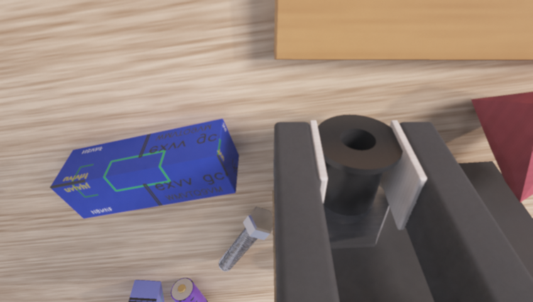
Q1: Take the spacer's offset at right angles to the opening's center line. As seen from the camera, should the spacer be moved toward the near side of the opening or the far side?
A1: near
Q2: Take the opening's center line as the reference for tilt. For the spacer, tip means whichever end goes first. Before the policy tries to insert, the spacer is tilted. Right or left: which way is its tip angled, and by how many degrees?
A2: Left, 4 degrees
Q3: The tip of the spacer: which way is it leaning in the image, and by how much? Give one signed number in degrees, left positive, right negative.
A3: 4°
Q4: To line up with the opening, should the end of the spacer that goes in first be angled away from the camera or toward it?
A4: away
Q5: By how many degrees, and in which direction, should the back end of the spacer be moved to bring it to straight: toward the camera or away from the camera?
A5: 4°, toward the camera
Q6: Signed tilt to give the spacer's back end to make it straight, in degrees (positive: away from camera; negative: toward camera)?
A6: -4°
